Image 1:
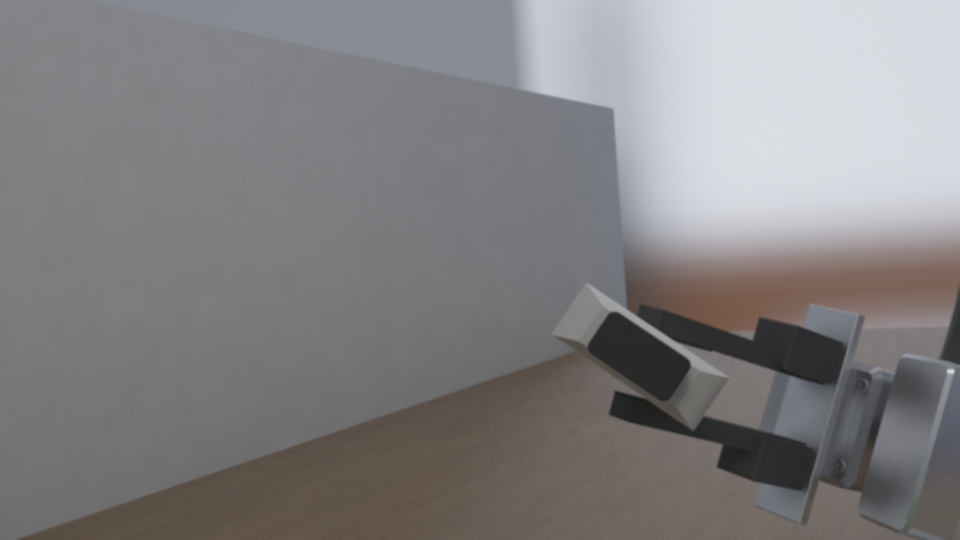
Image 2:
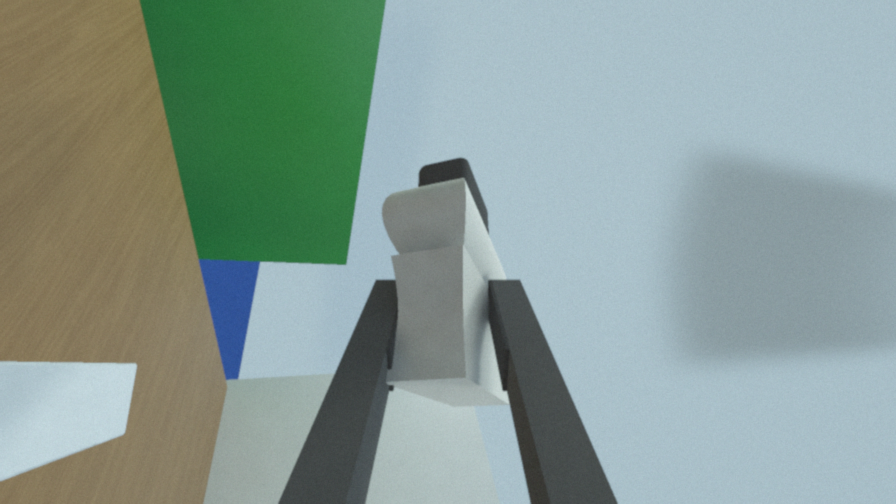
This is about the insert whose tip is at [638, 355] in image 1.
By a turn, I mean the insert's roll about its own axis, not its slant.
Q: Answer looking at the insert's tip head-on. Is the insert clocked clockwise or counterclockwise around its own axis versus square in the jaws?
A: Clockwise
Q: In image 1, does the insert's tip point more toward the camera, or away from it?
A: Toward
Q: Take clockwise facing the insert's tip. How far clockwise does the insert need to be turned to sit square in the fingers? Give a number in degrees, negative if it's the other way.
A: -18
